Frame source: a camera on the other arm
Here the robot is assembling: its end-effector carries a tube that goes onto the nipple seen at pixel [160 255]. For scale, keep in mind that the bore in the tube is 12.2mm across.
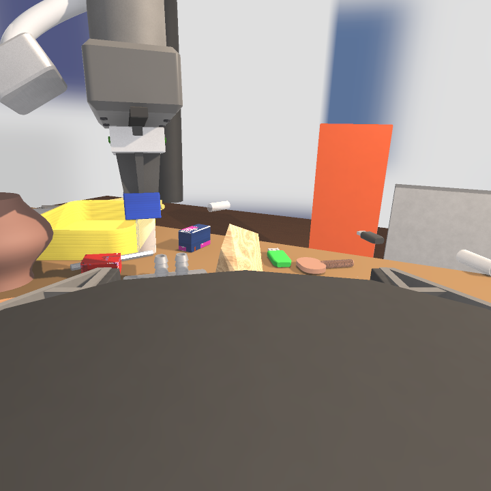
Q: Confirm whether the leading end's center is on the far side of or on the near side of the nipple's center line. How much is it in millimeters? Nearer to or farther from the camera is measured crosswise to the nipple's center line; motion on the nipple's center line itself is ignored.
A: Can't tell exactly from this view: somewhere between 12.0 mm to the near side and 0.0 mm. I'd look again from closer, or from another side.
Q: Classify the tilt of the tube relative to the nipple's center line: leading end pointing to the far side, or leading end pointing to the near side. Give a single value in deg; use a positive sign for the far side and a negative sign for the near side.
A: 0
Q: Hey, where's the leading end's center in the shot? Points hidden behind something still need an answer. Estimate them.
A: (147, 252)
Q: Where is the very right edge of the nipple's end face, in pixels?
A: (166, 255)
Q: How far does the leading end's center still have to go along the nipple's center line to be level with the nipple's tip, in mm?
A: 5.2 mm
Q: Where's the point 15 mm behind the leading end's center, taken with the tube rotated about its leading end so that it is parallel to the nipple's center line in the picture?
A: (146, 234)
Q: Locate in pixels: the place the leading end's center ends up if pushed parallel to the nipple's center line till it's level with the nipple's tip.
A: (147, 258)
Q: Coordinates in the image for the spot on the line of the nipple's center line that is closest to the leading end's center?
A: (160, 250)
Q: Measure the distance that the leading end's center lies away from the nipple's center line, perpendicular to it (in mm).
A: 11.7
